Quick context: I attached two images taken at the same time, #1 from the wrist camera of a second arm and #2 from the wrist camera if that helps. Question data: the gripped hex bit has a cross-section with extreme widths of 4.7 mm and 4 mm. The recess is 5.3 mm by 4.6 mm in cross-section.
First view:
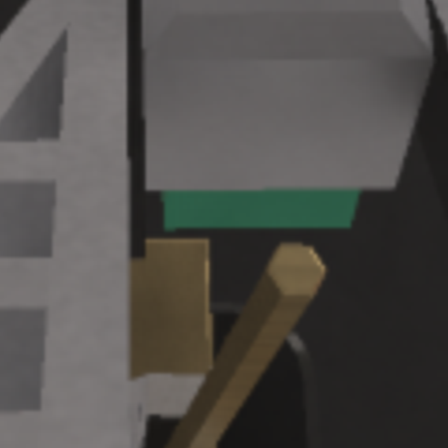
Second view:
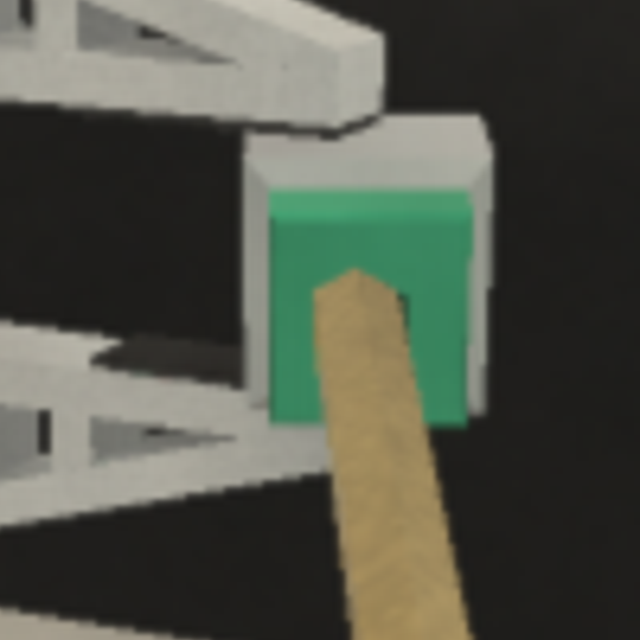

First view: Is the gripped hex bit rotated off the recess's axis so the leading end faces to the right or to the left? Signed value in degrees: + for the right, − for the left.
8.3
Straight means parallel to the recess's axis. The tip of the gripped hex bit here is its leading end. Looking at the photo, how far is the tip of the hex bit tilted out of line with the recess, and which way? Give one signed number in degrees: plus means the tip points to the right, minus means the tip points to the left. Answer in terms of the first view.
8.3°
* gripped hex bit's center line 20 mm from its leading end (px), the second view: (384, 489)
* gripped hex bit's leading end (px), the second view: (354, 311)
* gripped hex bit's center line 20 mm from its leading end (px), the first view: (244, 356)
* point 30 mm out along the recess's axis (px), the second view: (379, 490)
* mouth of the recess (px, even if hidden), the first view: (251, 154)
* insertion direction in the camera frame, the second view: [0.02, -0.44, 0.90]
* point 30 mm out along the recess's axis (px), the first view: (227, 332)
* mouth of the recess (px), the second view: (368, 322)
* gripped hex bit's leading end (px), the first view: (297, 268)
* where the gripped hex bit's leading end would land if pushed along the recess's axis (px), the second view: (351, 242)
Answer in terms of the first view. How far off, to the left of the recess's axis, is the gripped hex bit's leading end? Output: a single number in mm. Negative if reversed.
-5
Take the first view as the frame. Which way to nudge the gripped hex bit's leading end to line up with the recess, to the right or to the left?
left
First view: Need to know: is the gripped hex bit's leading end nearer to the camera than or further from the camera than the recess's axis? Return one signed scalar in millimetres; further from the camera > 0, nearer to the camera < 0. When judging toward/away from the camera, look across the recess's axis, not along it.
0
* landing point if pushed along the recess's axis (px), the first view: (319, 167)
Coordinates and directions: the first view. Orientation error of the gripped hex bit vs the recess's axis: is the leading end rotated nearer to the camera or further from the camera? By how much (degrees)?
1.4° nearer
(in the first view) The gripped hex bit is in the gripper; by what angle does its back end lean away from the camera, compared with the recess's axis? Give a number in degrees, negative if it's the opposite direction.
1.4
